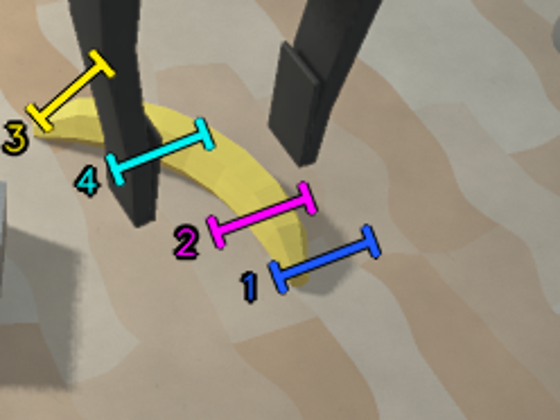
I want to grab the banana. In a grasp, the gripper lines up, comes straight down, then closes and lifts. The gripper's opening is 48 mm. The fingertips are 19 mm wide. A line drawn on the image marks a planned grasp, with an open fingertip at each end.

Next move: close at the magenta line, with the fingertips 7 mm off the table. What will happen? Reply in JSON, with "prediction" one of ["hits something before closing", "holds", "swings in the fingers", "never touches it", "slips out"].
{"prediction": "holds"}
